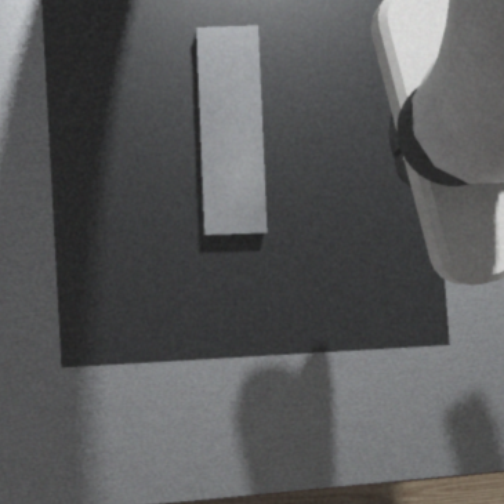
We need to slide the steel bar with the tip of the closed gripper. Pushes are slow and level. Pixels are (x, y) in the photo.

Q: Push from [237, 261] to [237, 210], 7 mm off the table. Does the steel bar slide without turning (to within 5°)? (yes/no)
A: yes
